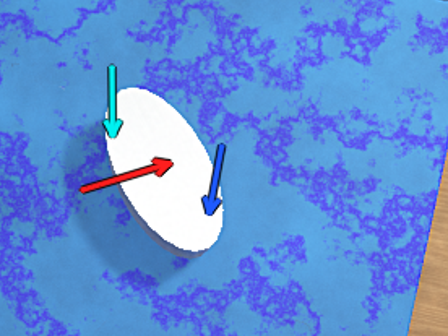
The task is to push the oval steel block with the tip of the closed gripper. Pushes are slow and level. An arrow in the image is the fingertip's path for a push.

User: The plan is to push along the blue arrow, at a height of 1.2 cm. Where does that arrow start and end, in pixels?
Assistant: From (221, 146) to (209, 212)

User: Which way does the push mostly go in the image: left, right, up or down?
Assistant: down

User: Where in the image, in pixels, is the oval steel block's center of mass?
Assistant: (162, 176)

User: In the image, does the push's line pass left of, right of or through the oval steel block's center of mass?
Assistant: Right of it

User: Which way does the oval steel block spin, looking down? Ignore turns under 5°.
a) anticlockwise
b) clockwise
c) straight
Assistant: b
